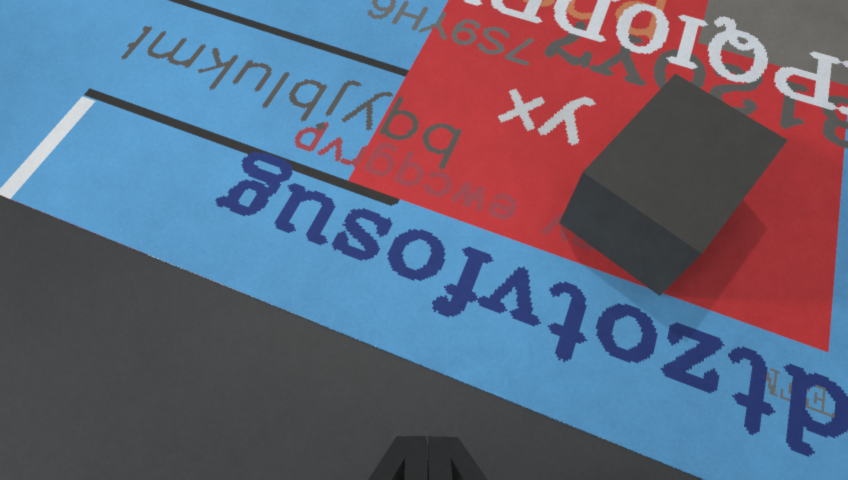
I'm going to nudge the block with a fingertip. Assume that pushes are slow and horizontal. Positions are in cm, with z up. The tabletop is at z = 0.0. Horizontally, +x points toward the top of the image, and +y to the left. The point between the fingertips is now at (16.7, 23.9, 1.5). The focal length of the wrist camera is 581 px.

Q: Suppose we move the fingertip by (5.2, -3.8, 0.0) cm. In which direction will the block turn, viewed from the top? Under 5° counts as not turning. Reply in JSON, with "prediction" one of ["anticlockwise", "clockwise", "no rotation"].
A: {"prediction": "clockwise"}
